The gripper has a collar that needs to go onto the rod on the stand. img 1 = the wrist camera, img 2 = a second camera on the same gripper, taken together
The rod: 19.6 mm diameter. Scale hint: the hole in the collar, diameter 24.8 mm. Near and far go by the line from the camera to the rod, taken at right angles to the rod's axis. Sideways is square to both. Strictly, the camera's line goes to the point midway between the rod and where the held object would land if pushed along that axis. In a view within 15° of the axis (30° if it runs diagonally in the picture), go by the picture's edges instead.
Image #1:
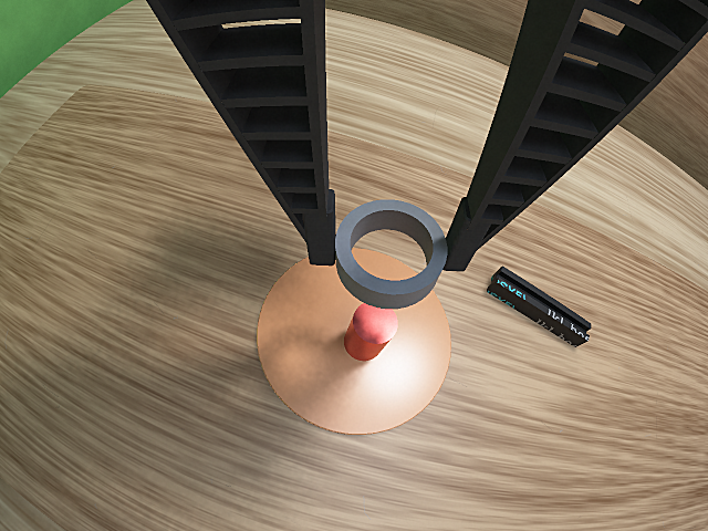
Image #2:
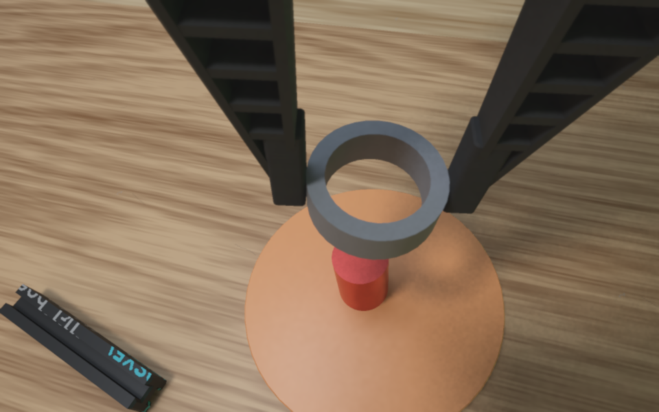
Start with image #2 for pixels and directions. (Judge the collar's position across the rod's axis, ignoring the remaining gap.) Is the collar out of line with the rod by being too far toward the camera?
Yes
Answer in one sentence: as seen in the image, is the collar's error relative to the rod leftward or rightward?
Its error is rightward.
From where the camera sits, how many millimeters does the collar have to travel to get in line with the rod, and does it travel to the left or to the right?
5.0 mm, to the left
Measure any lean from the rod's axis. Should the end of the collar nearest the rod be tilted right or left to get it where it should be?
right
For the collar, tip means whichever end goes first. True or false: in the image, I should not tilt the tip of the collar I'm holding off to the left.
True
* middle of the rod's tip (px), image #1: (375, 321)
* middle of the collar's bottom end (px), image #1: (388, 261)
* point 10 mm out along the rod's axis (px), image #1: (380, 313)
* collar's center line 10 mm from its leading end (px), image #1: (391, 244)
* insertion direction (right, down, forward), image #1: [-0.15, 0.48, 0.86]
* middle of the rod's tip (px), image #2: (360, 256)
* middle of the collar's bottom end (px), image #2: (372, 199)
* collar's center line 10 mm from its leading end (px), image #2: (377, 177)
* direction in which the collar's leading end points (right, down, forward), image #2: [-0.03, 0.50, 0.87]
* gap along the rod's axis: 4.46 cm
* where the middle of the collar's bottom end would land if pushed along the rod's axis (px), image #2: (375, 267)
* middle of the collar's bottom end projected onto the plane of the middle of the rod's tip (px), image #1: (363, 312)
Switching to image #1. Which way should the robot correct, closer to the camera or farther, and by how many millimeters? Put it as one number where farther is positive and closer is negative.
-1.2 mm
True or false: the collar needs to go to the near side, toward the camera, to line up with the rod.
True
